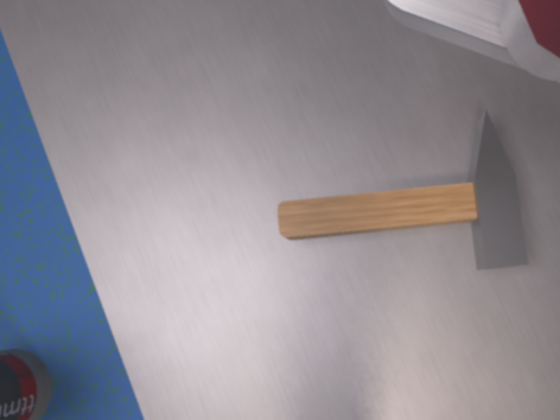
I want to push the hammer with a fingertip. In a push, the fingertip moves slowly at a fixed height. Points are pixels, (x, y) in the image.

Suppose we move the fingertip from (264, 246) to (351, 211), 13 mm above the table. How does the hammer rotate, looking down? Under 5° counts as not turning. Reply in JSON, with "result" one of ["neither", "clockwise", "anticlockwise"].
{"result": "clockwise"}
